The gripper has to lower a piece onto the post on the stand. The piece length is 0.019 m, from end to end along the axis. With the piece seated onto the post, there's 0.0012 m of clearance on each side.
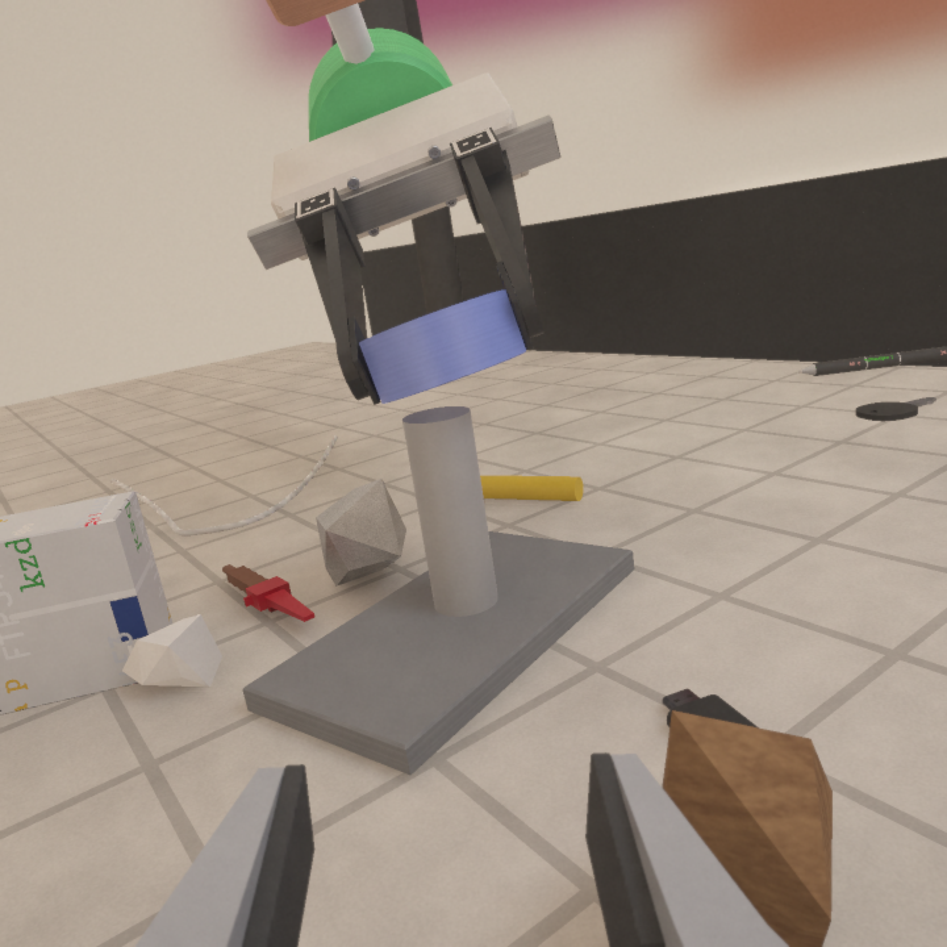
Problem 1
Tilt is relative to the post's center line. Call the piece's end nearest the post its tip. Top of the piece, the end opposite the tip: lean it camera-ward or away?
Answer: Camera-ward

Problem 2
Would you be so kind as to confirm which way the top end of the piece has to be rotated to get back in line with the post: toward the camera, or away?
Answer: Toward

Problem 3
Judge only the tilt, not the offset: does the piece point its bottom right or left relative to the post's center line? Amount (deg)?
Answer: 11.1° right

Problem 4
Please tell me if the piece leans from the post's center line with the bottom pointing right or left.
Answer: right

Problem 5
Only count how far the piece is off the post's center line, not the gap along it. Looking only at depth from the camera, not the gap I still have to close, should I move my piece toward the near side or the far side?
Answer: Toward the near side.
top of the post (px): (436, 414)
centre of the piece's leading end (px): (454, 377)
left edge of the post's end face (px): (402, 419)
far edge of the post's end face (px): (435, 407)
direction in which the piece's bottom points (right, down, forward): [0.34, 0.93, 0.16]
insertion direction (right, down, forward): [0.14, 0.95, 0.28]
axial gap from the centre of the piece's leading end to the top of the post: 9.7 mm
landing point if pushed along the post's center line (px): (459, 409)
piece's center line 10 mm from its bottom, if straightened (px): (449, 344)
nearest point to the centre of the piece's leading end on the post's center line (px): (431, 382)
